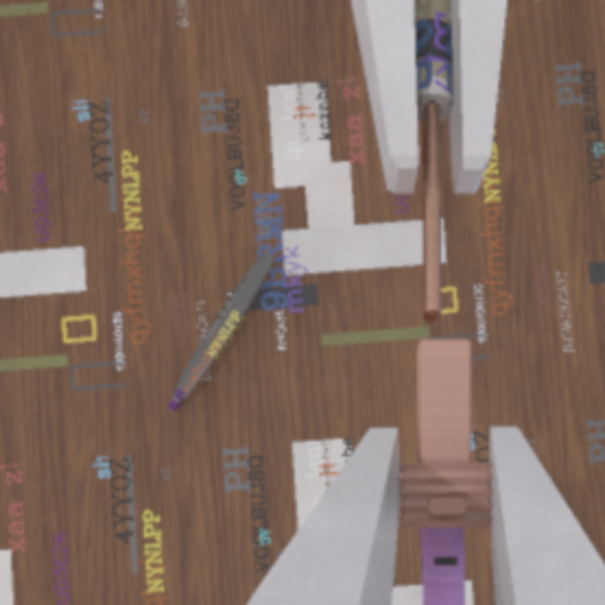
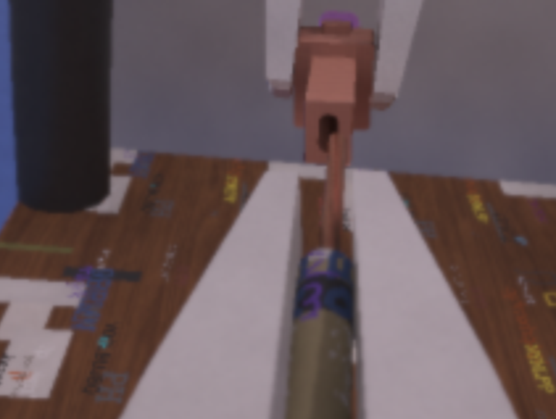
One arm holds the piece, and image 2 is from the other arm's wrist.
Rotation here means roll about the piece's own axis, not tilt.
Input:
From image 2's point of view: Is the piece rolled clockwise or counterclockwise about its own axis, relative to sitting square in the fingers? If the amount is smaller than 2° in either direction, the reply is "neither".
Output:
counterclockwise
